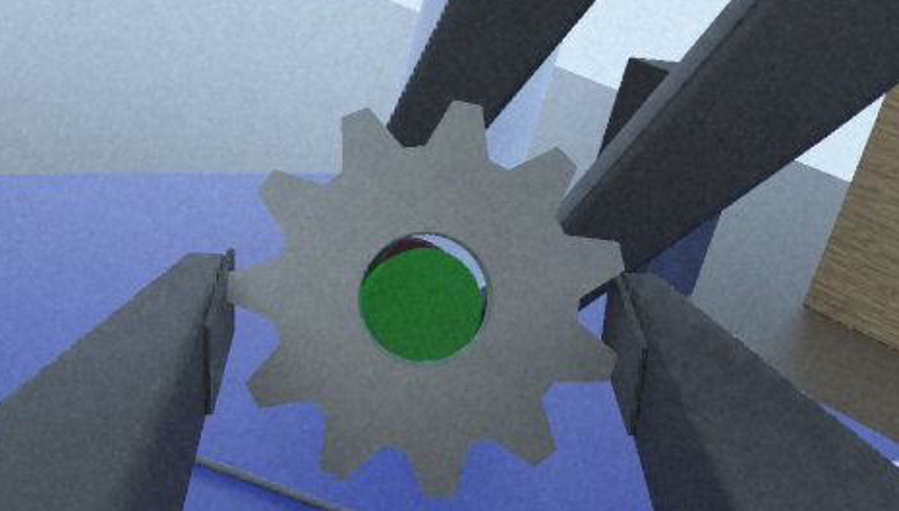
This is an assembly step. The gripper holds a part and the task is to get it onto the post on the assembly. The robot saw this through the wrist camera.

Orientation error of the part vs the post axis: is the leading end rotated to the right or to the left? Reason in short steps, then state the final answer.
Leading end at (423, 298)
10 mm back along its center line: (426, 300)
If it were straight, that would be at (436, 296)
The difference has a component of 10.0 px to the left
At about 11.0 px/mm, that's 10.0 / 11.0 = 0.9 mm
Its back end leans asin(0.9 / 10) = 5° that way, so its leading end points to the right
Final answer: Right
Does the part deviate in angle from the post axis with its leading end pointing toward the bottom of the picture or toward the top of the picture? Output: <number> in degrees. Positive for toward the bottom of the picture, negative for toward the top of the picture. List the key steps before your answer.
Leading end at (423, 298)
10 mm back along its center line: (426, 300)
If it were straight, that would be at (436, 296)
The difference has a component of 3.8 px toward the bottom of the picture
At about 11.08 px/mm, that's 3.8 / 11.08 = 0.3 mm
Its back end leans asin(0.3 / 10) = 2° that way, so its leading end points toward the top of the picture
Final answer: -2
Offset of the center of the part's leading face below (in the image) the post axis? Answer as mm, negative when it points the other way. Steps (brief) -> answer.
Leading end at (423, 298), post at (425, 305)
Gap along the axis ≈ 10.7 mm
Pushed straight on, it lands at (412, 300)
Its miss has a component of 5.5 px toward the top of the picture
Scale that way ≈ 9.42 px/mm
Offset = 5.5 / 9.42 = 0.6 mm
Final answer: -0.6
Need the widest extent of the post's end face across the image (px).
115
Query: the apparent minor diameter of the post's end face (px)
113
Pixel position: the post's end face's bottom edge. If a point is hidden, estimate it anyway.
(425, 363)
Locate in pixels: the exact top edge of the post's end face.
(425, 248)
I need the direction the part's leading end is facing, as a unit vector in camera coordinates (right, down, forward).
[0.02, -0.04, 1.00]
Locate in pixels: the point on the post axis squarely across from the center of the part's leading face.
(437, 304)
